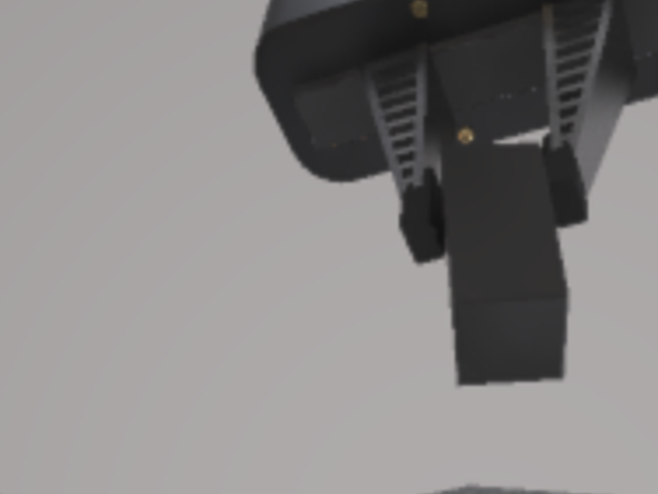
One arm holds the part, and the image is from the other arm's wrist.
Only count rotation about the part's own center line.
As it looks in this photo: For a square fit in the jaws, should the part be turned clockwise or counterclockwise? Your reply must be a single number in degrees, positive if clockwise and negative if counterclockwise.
-17
